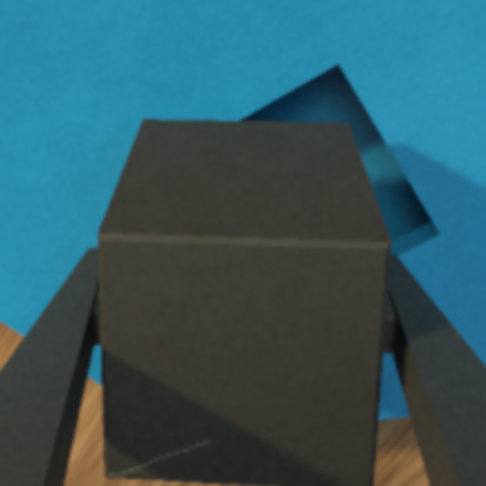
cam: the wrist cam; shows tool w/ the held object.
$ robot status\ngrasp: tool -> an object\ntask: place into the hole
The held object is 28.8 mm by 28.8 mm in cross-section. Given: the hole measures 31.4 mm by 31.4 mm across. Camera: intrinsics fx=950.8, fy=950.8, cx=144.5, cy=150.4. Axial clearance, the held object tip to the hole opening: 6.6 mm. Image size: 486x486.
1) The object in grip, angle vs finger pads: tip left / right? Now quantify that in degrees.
right, 2°
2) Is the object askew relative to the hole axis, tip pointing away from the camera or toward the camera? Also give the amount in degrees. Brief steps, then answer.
Tip at (242,214)
30 mm back along its center line: (240,309)
If it were straight, that would be at (242,322)
The difference has a component of 13.1 px toward the camera
At about 7.54 px/mm, that's 13.1 / 7.54 = 1.7 mm
Its rear end leans asin(1.7 / 30) = 3° that way, so its tip points away from the camera
=> away, 3°
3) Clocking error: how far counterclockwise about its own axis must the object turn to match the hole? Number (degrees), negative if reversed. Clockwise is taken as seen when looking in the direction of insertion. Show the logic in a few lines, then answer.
Across its tip, its midline runs from (148,212) to (338,217)
Matched to the hole, that would run from (162,258) to (326,168)
So it's rolled about 32° clockwise
=> 32
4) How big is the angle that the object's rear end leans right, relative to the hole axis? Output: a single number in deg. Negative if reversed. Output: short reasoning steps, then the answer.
Tip at (242,214)
30 mm back along its center line: (240,309)
If it were straight, that would be at (242,322)
The difference has a component of 0.5 px left
At about 8.64 px/mm, that's 0.5 / 8.64 = 0.1 mm
Its rear end leans asin(0.1 / 30) = 0° that way
=> 0
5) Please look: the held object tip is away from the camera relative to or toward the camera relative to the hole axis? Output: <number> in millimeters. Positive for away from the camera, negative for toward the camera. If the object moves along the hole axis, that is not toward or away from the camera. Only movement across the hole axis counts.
-1.3
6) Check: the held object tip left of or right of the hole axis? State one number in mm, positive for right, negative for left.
-8.3
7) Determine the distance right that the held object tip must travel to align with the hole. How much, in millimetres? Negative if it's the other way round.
8.3
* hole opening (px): (297,201)
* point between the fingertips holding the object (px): (239,263)
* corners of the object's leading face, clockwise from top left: (147,121), (343,125), (334,304), (148,297)
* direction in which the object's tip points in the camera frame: [0.10, -0.30, 0.95]
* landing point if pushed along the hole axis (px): (242,196)
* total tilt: 3°
